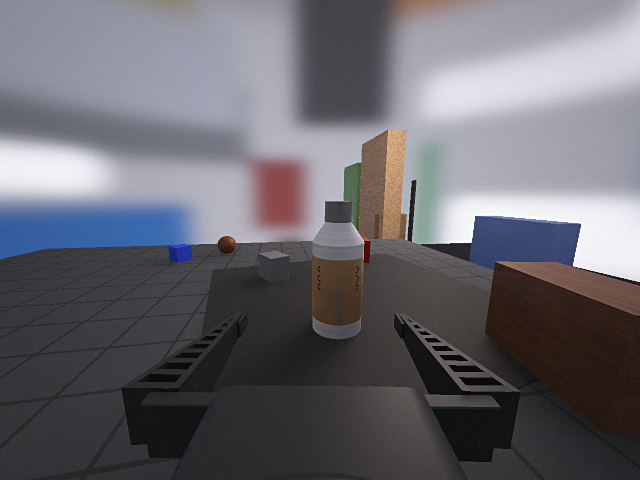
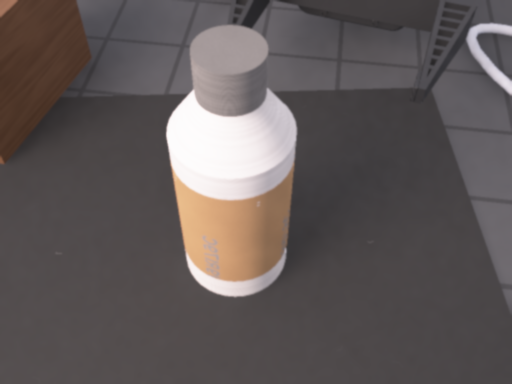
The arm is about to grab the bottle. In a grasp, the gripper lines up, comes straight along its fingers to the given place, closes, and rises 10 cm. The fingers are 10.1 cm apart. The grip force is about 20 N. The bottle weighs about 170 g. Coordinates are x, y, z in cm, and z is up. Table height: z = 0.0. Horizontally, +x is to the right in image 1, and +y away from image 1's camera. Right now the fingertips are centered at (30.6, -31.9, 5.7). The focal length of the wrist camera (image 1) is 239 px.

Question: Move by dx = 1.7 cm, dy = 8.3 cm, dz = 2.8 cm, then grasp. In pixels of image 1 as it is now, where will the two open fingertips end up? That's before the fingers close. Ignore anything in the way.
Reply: (287, 251) and (387, 252)

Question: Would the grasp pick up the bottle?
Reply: Yes

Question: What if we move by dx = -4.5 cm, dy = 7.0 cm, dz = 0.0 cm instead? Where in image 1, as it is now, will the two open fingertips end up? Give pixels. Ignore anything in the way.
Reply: (222, 281) and (325, 282)

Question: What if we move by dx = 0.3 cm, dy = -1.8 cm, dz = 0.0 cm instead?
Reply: (244, 332) and (408, 334)

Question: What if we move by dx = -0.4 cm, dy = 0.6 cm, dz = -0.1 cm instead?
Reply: (244, 315) and (385, 316)
